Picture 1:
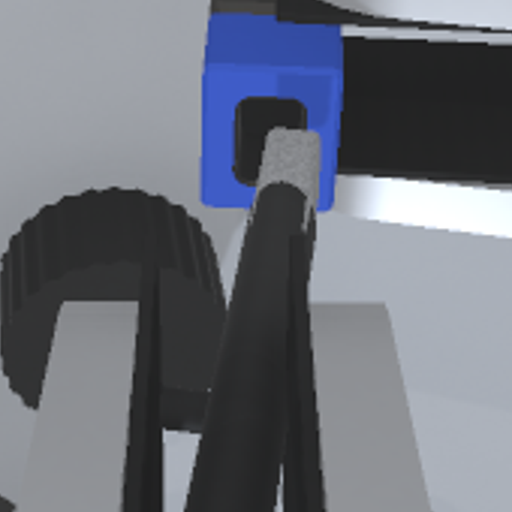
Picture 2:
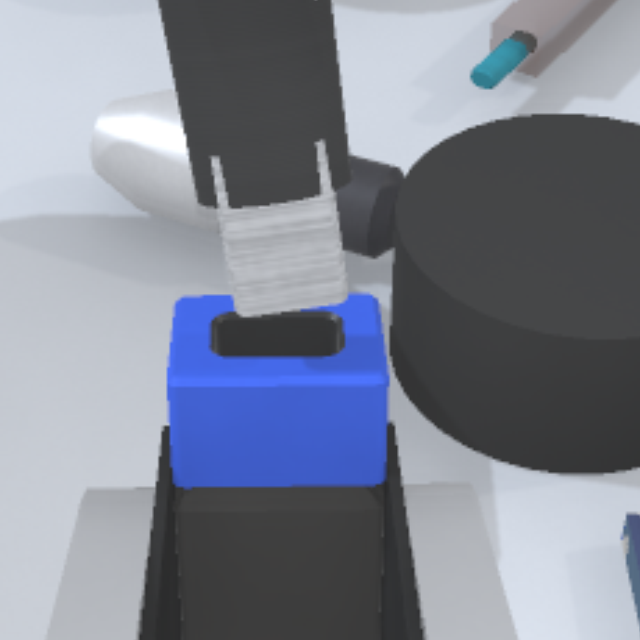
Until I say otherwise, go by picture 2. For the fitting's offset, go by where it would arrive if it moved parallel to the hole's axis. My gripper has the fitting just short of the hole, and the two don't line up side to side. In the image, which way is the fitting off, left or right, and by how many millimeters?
Right, 0.9 mm
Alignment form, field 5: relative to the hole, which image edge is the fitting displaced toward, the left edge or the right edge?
Right edge
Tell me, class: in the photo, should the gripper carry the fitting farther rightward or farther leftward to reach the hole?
It should carry it farther leftward.
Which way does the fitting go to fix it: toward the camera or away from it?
Away from the camera, 1.8 mm.
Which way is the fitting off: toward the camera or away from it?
Toward the camera, 1.8 mm.
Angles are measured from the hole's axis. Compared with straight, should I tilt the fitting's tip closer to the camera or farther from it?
Farther from the camera.
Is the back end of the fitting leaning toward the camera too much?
No
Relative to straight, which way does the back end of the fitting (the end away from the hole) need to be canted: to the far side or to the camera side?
Camera side
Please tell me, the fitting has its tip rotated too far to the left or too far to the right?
Too far to the right.
